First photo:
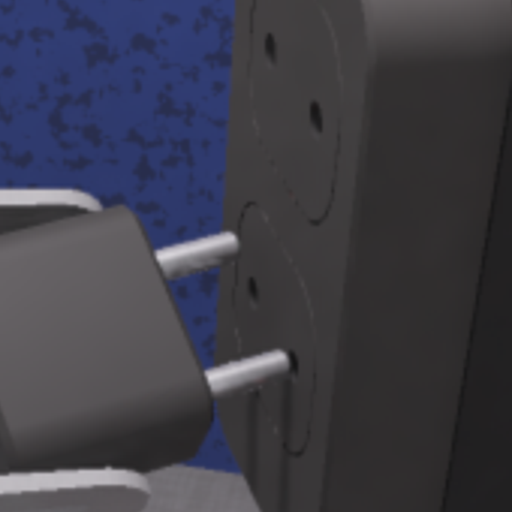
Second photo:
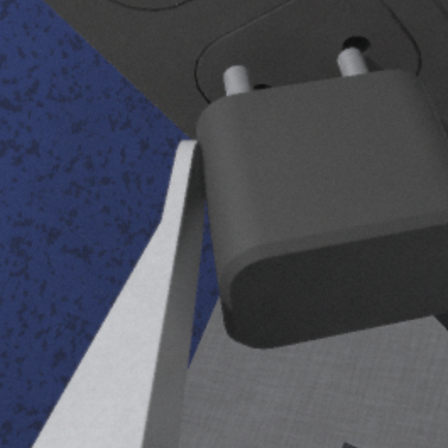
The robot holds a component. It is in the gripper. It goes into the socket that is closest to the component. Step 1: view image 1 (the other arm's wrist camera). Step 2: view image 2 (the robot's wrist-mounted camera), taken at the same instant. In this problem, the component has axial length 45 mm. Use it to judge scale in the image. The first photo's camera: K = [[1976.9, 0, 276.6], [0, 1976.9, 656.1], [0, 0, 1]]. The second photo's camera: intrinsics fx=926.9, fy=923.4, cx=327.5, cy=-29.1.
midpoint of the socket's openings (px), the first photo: [272, 329]
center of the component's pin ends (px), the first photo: [260, 305]
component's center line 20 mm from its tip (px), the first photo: [130, 340]
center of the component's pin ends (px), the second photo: [293, 65]
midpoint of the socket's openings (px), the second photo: [308, 71]
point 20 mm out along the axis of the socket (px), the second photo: [313, 159]
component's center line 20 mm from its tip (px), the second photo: [318, 150]
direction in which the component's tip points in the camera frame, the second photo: [-0.22, -0.55, 0.80]
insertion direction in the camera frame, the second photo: [-0.05, -0.59, 0.81]
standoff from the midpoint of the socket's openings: 2.0 mm
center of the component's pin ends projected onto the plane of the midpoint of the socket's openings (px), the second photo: [293, 57]
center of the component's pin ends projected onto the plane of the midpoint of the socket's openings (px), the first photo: [273, 303]
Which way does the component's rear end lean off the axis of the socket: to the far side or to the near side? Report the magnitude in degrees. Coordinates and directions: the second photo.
1° to the near side
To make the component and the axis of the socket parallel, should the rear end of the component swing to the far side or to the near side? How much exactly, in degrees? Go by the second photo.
1° to the far side
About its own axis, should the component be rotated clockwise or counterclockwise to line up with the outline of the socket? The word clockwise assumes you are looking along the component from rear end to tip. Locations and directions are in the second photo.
counterclockwise
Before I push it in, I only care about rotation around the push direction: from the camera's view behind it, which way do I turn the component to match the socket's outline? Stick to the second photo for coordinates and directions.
Counterclockwise
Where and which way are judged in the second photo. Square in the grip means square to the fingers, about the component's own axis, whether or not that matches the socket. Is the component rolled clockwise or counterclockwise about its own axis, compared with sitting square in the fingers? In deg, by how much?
0°
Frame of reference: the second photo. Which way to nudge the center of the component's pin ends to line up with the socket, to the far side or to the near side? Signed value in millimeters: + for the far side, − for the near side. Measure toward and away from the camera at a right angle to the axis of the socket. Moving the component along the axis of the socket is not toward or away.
+3.3
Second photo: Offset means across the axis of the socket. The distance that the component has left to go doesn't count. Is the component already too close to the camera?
Yes
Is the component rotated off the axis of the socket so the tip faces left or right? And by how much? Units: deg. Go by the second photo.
10° left
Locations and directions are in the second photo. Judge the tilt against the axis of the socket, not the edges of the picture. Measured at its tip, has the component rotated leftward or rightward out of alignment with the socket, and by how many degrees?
Leftward, 10°
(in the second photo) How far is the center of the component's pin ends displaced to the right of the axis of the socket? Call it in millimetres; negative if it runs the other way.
-2.5
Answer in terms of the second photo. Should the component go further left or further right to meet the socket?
right
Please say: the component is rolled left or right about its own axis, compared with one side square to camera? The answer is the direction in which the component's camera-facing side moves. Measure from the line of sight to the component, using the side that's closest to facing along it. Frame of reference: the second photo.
right
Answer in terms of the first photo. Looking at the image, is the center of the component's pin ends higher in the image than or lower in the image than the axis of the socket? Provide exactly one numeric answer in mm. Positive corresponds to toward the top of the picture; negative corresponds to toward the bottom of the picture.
+3.6
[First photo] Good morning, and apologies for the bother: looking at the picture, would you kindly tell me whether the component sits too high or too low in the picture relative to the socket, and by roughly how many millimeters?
Too high, by 3.6 mm
